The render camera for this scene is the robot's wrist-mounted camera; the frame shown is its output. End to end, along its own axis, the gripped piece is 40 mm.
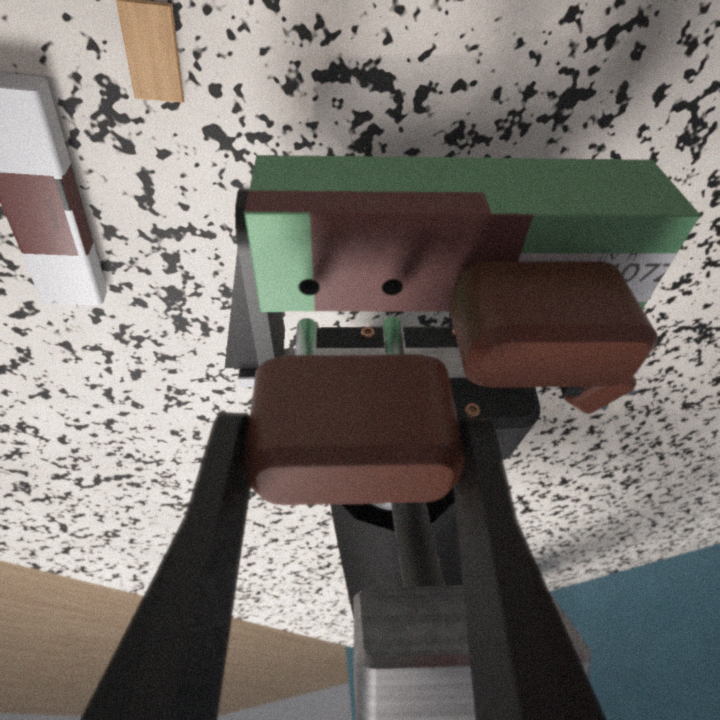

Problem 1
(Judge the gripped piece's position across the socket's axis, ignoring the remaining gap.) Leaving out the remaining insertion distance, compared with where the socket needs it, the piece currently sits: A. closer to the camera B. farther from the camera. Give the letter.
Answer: B
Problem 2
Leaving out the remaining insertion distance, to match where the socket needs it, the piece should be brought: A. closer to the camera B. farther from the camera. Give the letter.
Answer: A
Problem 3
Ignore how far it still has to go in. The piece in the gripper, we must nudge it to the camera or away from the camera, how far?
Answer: To the camera, 3.6 mm.
